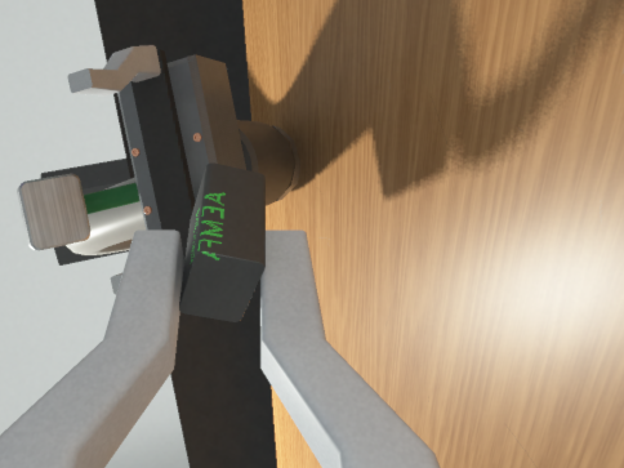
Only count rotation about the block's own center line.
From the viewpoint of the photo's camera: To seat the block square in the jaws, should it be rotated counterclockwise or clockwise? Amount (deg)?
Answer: counterclockwise, 16°
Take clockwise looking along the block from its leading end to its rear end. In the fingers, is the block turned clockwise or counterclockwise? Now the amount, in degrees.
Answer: counterclockwise, 16°
